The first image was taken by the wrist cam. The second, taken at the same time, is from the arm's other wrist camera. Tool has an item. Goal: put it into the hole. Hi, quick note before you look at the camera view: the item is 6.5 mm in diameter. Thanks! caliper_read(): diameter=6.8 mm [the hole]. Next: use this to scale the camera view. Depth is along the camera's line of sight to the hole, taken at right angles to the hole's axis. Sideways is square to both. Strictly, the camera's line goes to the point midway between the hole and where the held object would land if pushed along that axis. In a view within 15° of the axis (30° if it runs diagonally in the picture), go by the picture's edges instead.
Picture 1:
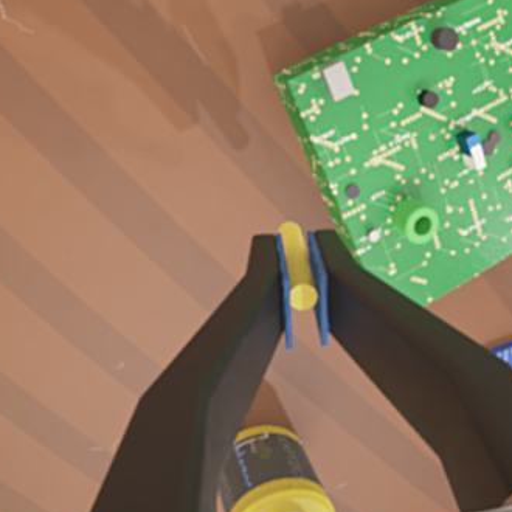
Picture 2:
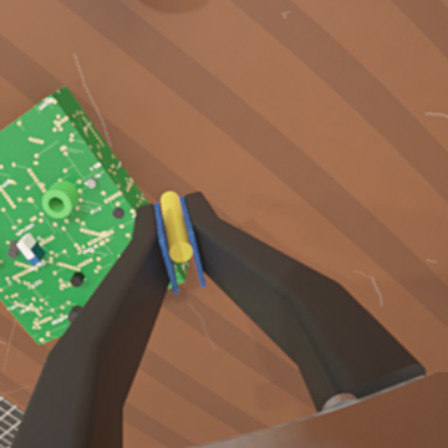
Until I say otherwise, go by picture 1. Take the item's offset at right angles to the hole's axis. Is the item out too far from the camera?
No
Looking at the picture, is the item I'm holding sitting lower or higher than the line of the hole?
lower
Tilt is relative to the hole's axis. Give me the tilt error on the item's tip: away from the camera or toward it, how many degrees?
Away from the camera, 8.4°
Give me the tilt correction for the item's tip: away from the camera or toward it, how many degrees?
Toward the camera, 8.4°
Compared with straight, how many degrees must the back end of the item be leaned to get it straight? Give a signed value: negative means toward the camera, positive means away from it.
+8.4°
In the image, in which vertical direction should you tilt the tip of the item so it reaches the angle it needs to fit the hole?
Down
